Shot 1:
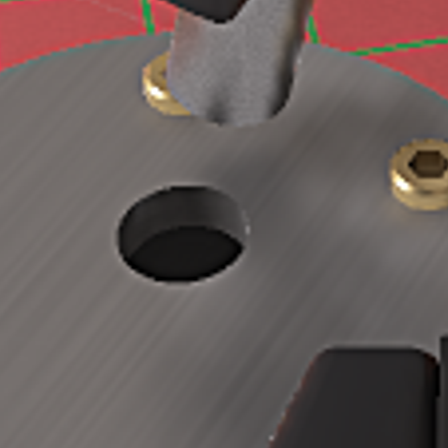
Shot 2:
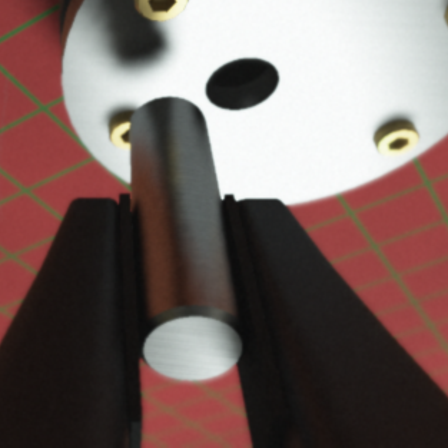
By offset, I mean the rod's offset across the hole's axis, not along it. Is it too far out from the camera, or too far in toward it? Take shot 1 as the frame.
Too far out from the camera, 10.2 mm.
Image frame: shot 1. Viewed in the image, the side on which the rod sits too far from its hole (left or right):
Right
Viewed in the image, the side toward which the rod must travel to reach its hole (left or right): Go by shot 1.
Left
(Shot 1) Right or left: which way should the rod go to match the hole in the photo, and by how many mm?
Left, 4.8 mm
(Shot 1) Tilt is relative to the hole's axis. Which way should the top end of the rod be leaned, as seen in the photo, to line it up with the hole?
Left
